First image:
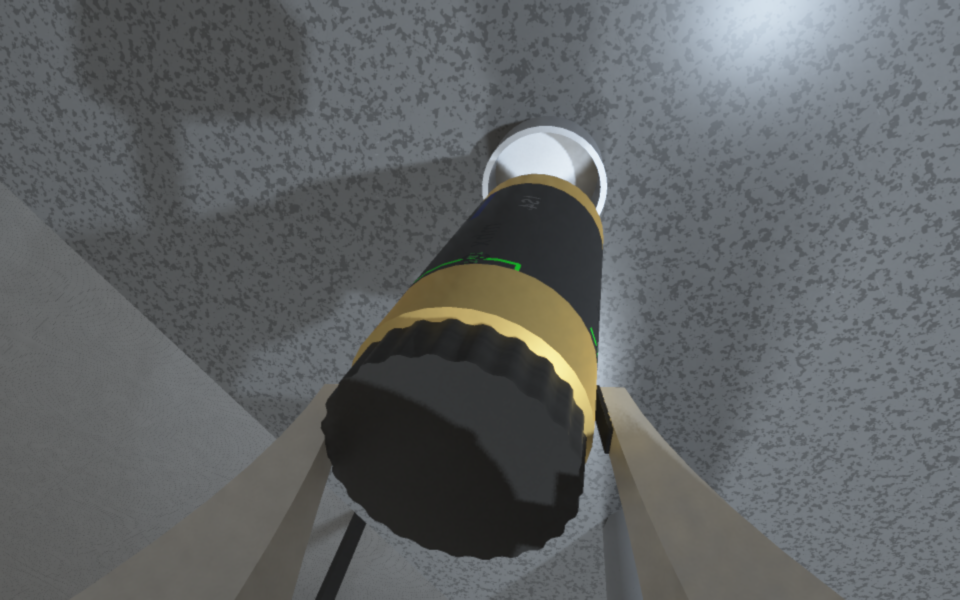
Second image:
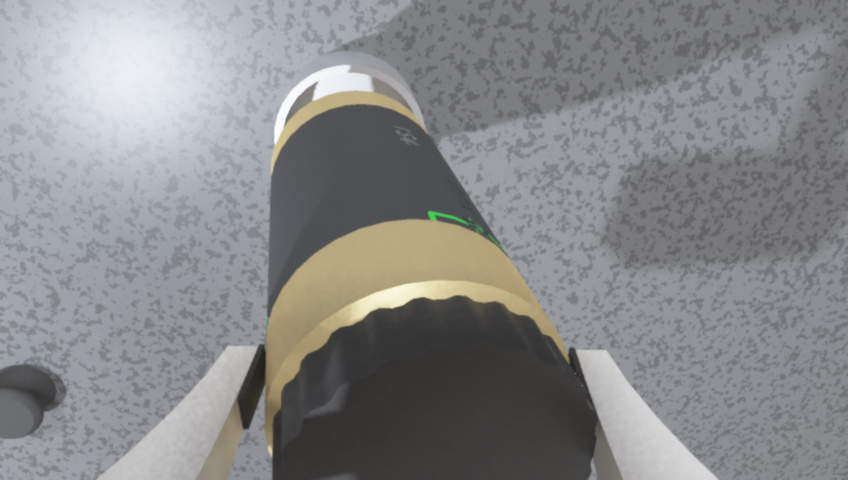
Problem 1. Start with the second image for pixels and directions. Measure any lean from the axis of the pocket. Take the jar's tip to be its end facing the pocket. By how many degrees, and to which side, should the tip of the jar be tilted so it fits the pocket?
4° to the right
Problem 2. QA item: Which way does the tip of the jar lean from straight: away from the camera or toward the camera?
The tip leans 2° toward the camera.
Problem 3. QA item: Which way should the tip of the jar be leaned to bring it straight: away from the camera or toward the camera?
The tip should be leaned 2° away from the camera.
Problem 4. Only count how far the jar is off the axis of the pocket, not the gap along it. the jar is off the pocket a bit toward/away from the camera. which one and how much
toward, 5.9 mm
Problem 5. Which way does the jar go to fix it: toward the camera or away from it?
Away from the camera, 5.9 mm.
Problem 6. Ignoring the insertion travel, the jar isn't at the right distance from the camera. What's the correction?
Move it farther from the camera.
